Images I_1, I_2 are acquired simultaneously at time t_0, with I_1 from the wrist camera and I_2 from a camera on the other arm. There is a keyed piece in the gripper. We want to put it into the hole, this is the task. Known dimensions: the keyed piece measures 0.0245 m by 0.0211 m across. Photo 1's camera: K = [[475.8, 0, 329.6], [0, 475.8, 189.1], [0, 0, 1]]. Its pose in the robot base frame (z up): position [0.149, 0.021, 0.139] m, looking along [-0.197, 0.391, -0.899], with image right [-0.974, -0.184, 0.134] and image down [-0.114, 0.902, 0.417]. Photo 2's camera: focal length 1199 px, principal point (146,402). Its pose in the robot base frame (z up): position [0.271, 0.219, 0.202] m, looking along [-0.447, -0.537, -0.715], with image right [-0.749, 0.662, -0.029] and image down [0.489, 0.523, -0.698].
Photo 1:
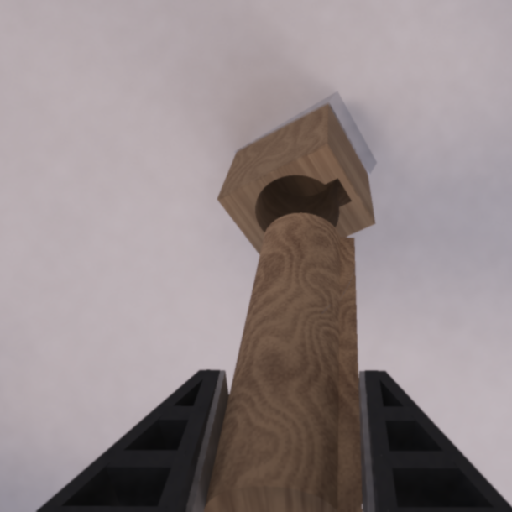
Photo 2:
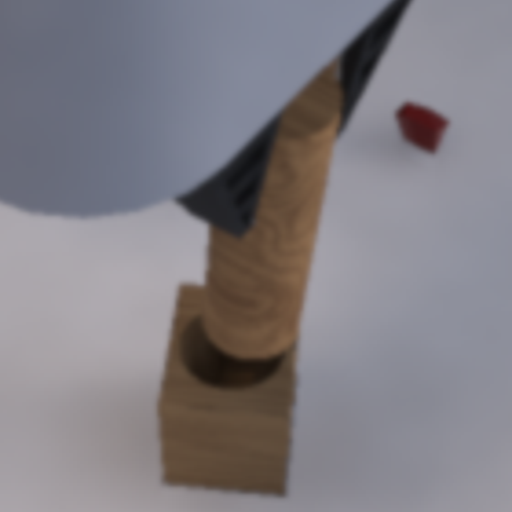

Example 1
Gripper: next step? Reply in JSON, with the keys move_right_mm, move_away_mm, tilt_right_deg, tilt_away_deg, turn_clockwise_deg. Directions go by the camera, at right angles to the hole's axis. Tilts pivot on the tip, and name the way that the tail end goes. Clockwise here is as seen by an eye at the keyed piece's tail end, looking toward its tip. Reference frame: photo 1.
{"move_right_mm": -2.3, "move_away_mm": -3.4, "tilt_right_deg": 1, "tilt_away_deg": -5, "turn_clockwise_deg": -29}
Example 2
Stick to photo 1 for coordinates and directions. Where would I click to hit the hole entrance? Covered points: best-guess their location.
(297,212)
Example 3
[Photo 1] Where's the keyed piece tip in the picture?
(302,244)
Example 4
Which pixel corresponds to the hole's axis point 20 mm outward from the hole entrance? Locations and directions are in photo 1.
(292,255)
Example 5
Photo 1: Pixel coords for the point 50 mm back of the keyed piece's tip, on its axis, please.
(282,424)
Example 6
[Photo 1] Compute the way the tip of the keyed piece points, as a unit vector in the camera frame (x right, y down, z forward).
[0.02, -0.56, 0.83]
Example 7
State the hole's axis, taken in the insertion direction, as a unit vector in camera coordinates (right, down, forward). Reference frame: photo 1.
[0.00, -0.49, 0.87]
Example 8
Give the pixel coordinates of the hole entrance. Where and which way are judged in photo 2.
(232,346)
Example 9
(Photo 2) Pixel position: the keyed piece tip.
(251,318)
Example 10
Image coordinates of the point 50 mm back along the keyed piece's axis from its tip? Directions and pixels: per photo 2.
(272,156)
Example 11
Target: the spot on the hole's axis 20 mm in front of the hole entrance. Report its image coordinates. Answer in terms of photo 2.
(232,287)
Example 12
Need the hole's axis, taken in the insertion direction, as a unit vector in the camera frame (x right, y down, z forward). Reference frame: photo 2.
[0.05, 0.58, 0.81]
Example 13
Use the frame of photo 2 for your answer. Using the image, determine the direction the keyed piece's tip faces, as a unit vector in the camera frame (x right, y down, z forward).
[0.00, 0.52, 0.85]
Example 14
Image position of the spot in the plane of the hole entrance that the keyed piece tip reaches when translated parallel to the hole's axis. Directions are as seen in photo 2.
(250,348)
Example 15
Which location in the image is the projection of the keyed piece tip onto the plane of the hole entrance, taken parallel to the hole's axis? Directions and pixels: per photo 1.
(304,223)
